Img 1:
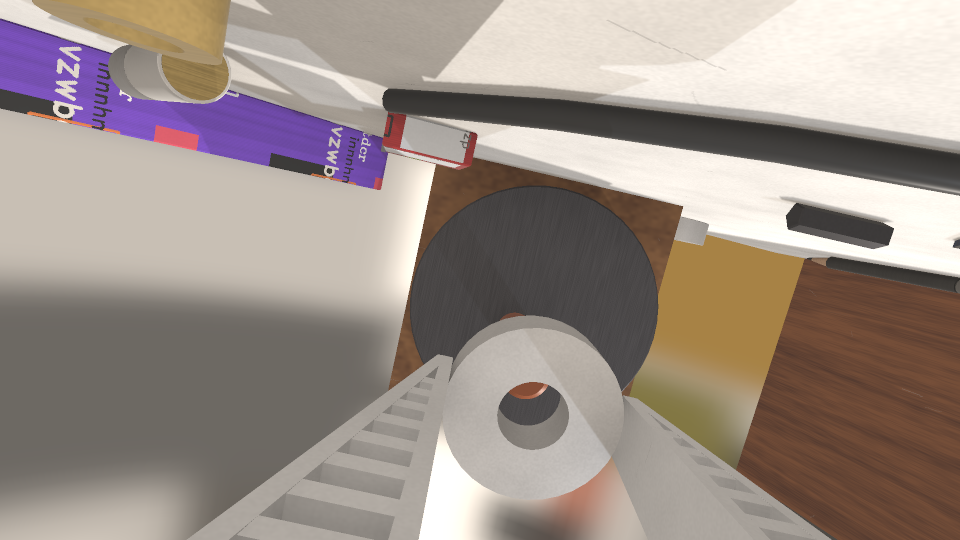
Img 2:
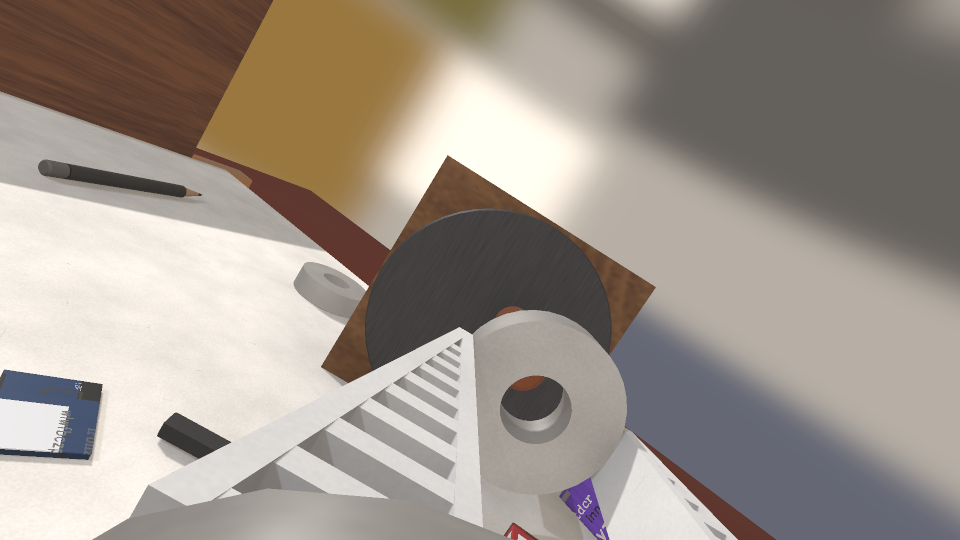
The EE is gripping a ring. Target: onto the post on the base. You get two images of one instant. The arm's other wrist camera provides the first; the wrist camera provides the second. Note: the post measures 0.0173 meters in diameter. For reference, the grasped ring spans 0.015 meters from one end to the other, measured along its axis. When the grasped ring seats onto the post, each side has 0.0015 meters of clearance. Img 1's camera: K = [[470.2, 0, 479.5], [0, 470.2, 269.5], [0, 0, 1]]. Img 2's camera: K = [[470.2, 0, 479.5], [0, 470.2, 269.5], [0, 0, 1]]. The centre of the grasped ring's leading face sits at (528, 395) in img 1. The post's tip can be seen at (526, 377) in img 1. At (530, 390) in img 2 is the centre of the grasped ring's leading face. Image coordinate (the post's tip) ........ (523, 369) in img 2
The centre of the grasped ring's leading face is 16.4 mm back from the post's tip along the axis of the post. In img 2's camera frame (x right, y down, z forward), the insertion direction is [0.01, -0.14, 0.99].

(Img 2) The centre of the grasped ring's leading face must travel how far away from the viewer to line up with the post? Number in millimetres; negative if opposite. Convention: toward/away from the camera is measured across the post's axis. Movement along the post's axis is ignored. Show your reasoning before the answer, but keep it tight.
Img 2: leading end at (530, 390), post at (523, 369)
Img 1: leading end at (528, 395), post at (526, 377)
Let g be the gap along the axis, d the offset away from img 2's camera, and s the offset to the right in img 2
s ≈ 0.5 mm
In img 2 it looks 6.6 mm out along the axis: 0.35 g + 0.94 d = 6.6
In img 1 it looks 5.2 mm out along the axis: 0.36 g - 0.88 d + 0.3 s = 5.2
Solving: g = 16.3 mm, d = 0.9 mm
Answer: -0.9
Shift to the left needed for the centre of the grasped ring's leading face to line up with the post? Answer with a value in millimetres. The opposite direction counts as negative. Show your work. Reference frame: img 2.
Leading end at (530, 390), post at (523, 369)
Gap along the axis ≈ 16.4 mm
Pushed straight on, it lands at (525, 371)
Its miss has a component of 1.4 px to the right
Scale that way ≈ 2.9 px/mm
Offset = 1.4 / 2.9 = 0.5 mm
Answer: 0.5
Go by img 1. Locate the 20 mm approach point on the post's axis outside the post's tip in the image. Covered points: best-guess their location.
(532, 401)
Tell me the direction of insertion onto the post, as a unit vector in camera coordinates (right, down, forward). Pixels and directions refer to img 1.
[0.01, -0.14, 0.99]
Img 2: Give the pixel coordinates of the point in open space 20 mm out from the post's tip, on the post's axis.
(529, 391)
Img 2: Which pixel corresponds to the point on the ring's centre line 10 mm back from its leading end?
(533, 403)
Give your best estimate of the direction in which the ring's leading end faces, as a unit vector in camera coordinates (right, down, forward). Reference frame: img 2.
[0.01, -0.13, 0.99]
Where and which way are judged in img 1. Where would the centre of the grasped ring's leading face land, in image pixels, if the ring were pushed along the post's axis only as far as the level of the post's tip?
(523, 376)
